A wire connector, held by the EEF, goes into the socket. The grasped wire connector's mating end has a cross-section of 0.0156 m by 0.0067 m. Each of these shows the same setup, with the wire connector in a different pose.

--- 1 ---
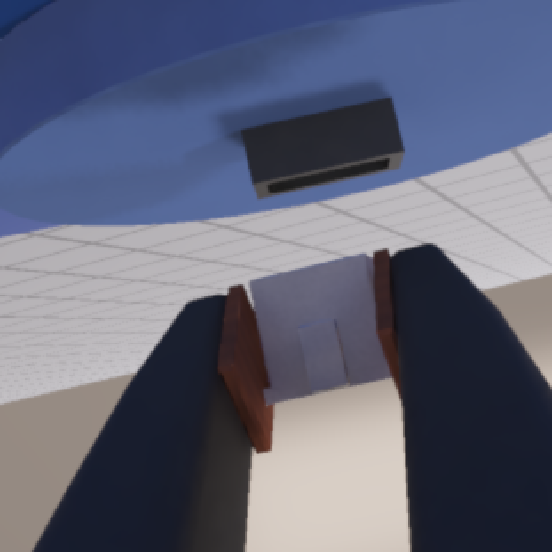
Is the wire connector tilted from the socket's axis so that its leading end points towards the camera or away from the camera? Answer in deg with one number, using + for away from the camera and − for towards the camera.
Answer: 0
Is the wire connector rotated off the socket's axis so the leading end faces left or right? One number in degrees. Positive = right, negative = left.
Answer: 0

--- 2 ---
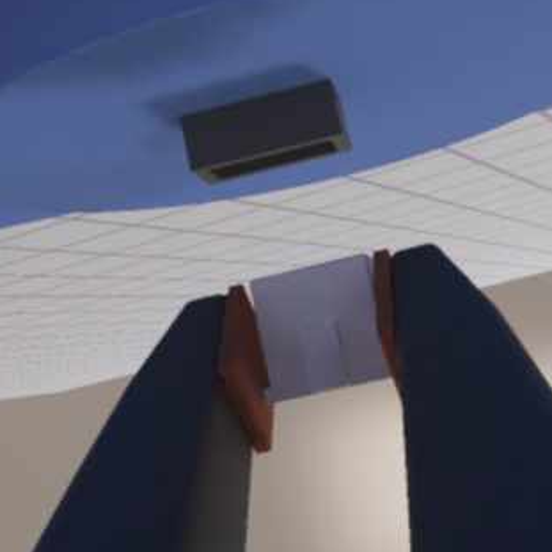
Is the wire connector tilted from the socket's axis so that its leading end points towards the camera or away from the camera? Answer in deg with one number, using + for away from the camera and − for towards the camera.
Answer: 0
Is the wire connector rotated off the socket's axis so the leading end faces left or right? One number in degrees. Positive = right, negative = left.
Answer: 0

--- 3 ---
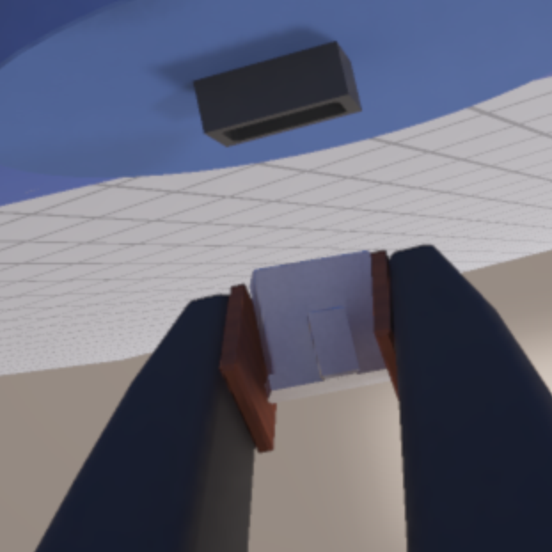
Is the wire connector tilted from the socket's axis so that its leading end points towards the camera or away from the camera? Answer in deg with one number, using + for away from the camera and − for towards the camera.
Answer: 12
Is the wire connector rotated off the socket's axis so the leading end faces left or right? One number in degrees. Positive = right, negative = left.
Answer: -1

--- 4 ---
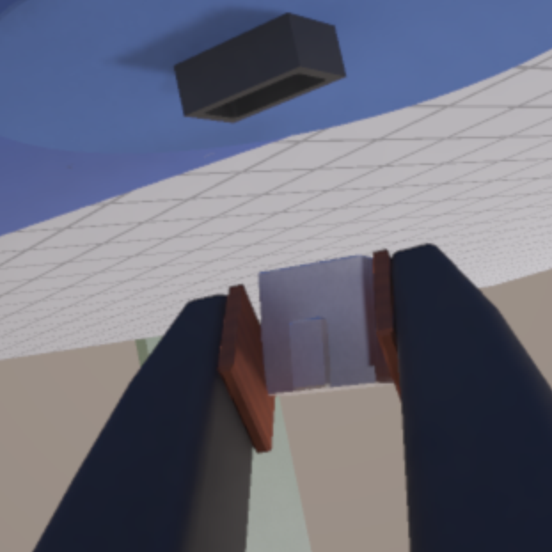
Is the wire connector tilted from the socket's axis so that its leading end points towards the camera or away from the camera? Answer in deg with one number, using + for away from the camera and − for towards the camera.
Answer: 3
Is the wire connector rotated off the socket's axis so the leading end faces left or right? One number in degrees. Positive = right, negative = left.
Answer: 8

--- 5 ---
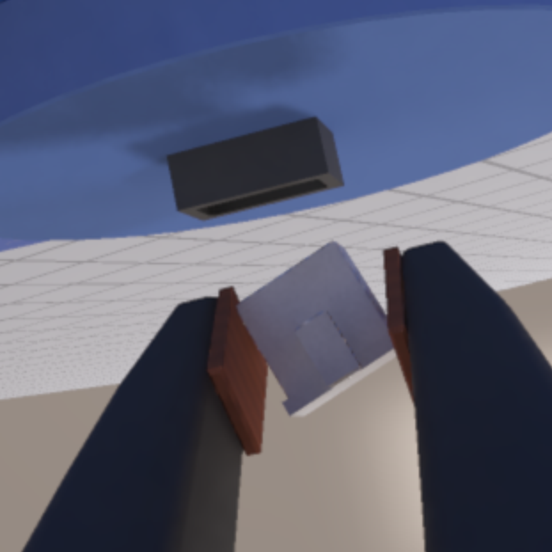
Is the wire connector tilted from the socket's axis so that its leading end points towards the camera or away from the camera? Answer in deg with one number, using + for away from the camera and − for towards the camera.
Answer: 8
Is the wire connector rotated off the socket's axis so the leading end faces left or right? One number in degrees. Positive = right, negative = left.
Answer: -19

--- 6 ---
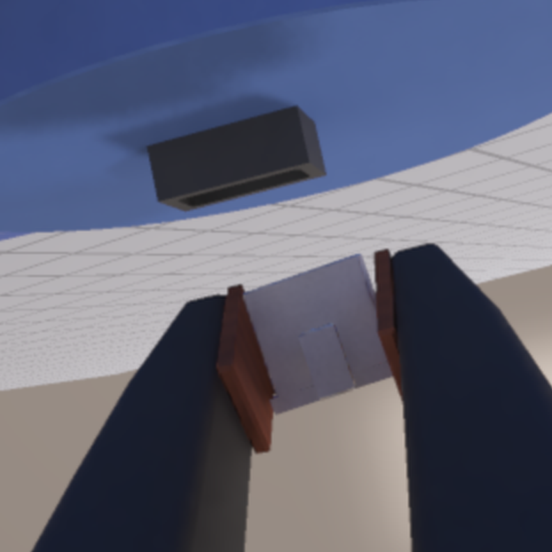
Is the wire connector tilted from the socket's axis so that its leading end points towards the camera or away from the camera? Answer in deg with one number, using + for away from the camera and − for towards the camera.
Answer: -5
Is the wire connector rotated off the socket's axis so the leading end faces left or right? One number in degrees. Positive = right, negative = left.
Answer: -7

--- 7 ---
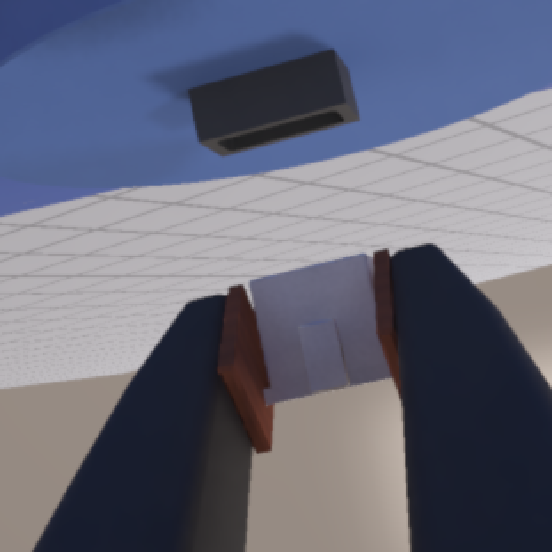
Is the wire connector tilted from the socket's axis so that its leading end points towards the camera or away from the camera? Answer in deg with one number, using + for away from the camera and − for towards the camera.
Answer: 0
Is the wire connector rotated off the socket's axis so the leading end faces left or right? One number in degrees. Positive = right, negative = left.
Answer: 0

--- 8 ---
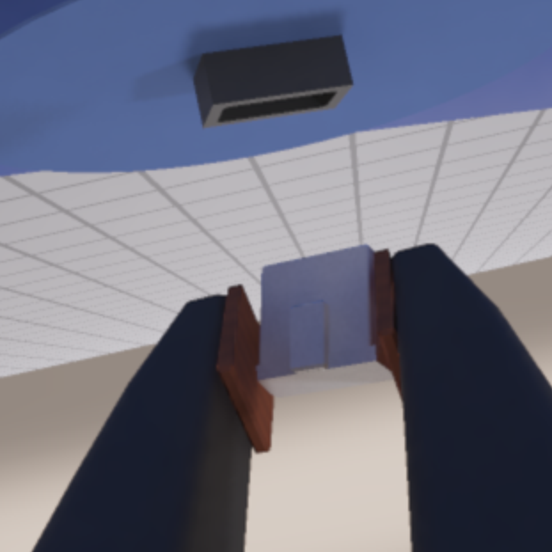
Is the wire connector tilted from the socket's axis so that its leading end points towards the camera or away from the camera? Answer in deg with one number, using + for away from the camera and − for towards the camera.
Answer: 18
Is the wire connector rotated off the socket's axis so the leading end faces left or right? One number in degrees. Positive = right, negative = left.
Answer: 11
